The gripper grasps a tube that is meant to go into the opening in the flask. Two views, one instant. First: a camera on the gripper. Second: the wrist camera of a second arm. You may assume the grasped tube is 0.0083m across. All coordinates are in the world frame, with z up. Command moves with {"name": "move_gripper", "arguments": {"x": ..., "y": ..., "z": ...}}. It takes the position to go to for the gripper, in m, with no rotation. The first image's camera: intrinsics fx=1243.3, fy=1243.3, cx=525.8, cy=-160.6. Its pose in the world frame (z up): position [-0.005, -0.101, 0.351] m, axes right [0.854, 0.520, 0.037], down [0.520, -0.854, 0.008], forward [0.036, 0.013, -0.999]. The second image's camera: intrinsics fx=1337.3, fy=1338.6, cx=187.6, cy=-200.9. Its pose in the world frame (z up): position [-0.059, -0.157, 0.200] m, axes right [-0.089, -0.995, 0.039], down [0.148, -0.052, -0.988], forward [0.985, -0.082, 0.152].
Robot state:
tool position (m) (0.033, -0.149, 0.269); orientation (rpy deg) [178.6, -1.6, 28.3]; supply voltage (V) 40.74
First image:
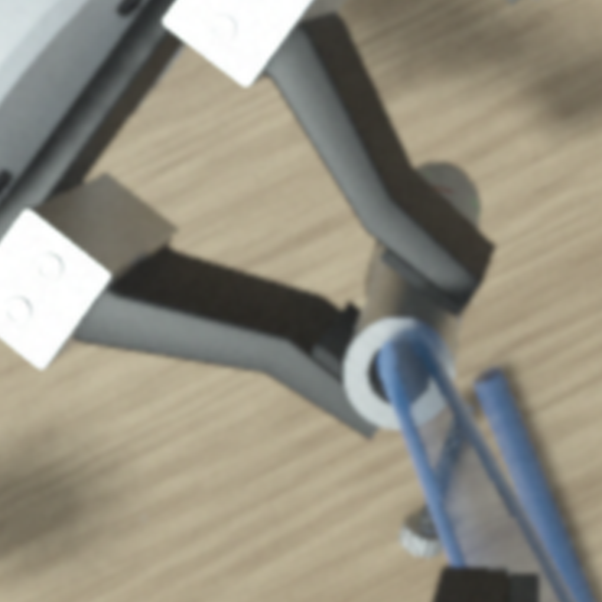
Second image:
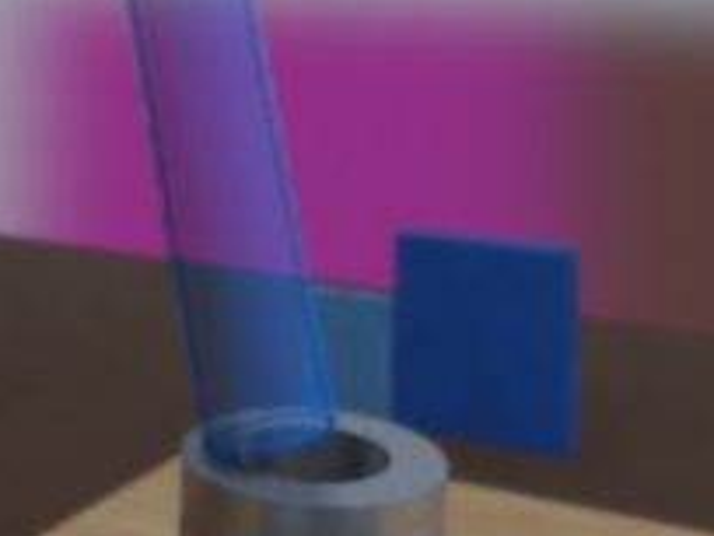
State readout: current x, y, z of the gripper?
(0.033, -0.149, 0.269)
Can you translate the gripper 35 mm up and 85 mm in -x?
{"name": "move_gripper", "arguments": {"x": -0.052, "y": -0.149, "z": 0.304}}
